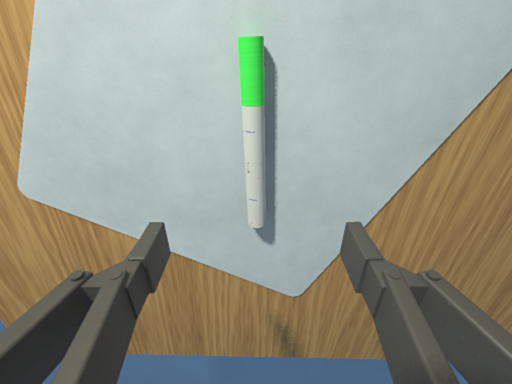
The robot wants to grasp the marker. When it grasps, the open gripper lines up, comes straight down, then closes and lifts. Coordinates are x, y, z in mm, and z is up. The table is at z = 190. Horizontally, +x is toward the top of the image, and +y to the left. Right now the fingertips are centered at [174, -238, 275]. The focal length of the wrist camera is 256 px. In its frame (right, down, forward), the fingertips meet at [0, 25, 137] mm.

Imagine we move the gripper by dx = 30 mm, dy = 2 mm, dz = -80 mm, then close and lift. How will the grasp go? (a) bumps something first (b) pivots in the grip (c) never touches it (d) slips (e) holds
e

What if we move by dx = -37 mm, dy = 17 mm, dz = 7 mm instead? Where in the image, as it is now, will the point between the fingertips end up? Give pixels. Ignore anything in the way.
[226, 296]

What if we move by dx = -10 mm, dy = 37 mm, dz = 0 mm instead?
[188, 252]

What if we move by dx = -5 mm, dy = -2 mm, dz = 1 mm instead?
[259, 247]

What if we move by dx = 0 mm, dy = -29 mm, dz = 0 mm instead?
[309, 238]

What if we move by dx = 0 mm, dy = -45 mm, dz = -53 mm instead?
[318, 190]

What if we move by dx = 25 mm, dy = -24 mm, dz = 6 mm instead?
[306, 205]

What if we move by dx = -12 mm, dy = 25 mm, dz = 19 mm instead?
[203, 282]

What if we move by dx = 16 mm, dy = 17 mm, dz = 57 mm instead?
[200, 317]
